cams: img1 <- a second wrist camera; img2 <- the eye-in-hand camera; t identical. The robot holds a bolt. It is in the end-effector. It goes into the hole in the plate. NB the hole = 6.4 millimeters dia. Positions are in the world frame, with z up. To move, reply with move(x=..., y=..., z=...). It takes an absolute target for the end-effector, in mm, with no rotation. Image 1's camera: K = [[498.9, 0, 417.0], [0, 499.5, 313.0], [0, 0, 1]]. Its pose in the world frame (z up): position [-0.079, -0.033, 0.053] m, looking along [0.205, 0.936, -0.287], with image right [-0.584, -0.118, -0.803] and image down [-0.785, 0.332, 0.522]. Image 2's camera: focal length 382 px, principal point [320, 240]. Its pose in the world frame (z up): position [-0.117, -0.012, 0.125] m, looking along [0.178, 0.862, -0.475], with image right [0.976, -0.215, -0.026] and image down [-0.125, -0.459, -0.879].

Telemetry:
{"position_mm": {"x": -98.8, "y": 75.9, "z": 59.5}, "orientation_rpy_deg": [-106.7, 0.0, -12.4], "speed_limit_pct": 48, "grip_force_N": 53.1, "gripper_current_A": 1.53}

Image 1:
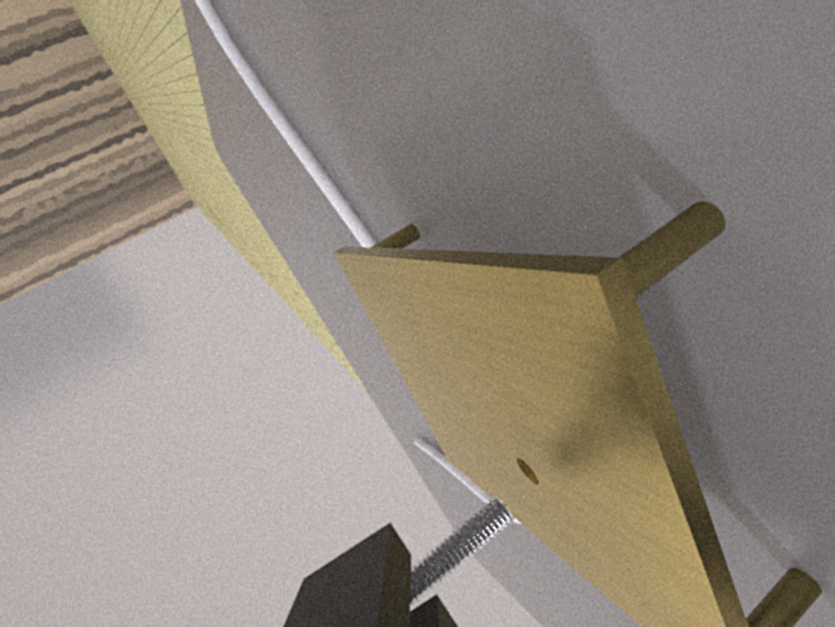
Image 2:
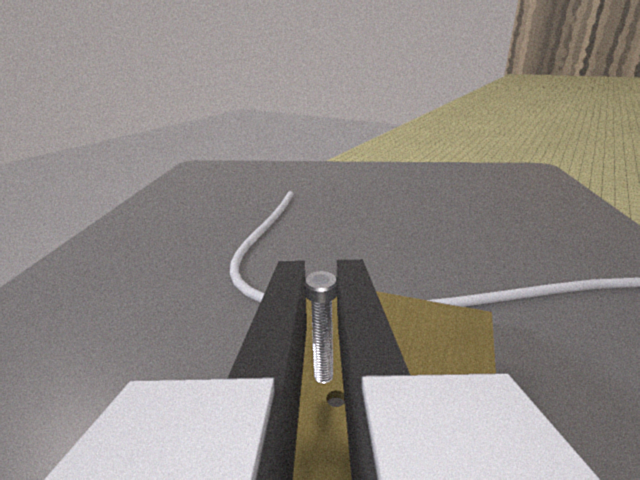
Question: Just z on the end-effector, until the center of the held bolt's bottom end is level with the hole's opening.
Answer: move(x=-98.8, y=75.9, z=52.1)

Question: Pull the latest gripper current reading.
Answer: 1.53 A
